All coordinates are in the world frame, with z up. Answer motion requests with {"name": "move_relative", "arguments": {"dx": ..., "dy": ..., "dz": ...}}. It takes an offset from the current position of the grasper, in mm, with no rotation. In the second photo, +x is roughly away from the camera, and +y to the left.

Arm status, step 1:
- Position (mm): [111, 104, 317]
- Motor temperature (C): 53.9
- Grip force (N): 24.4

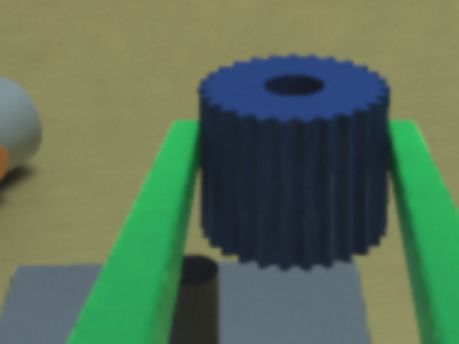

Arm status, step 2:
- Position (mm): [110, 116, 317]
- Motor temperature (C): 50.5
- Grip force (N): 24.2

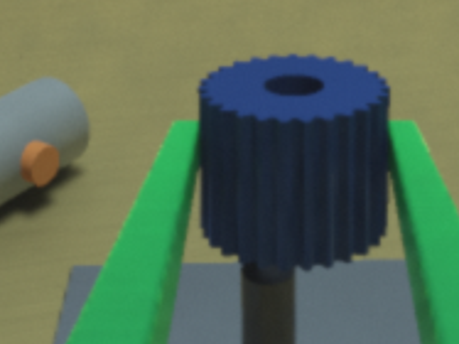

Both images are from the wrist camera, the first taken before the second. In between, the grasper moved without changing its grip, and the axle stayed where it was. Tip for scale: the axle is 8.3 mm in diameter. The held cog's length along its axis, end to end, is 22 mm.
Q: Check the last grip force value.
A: 24.2 N
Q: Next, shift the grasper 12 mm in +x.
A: {"name": "move_relative", "arguments": {"dx": 12, "dy": 0, "dz": 0}}
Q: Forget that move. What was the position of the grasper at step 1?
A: [111, 104, 317]
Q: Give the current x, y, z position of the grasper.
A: [110, 116, 317]
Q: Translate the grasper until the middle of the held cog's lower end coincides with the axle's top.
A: {"name": "move_relative", "arguments": {"dx": 0, "dy": 4, "dz": -8}}
